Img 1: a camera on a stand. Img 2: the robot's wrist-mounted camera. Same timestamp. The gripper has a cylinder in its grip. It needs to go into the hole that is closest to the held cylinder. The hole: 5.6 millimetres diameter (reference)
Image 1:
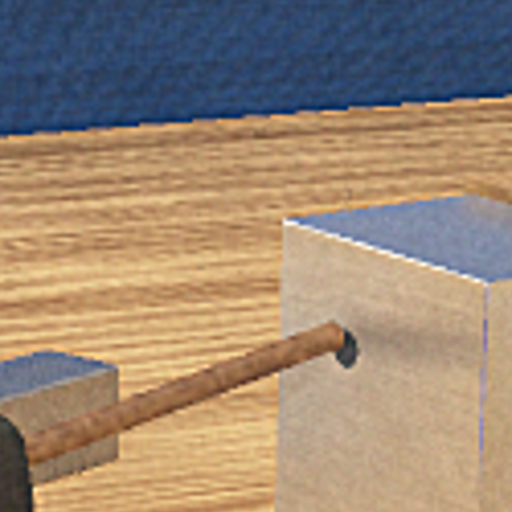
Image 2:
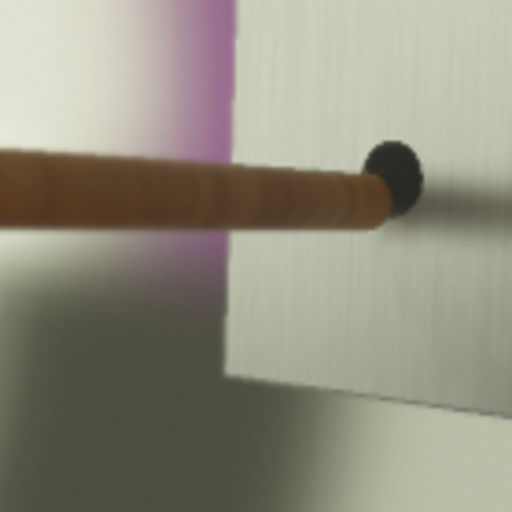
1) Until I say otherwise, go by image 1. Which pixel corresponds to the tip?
(335, 334)
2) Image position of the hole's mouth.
(345, 349)
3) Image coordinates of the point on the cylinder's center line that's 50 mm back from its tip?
(48, 444)
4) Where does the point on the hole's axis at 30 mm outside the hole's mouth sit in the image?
(174, 376)
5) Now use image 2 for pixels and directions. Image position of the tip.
(365, 202)
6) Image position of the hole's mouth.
(391, 179)
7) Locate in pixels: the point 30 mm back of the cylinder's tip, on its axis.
(117, 193)
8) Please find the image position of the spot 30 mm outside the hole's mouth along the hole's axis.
(73, 161)
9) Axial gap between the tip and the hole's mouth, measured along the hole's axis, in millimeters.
0.5 mm
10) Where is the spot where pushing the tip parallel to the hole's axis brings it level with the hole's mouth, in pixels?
(370, 202)
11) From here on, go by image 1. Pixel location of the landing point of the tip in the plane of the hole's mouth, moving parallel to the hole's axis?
(338, 334)
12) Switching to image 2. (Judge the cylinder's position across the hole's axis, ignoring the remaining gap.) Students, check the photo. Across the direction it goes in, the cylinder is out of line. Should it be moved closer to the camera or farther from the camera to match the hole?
Closer
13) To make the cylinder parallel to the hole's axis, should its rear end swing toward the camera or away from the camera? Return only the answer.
Away
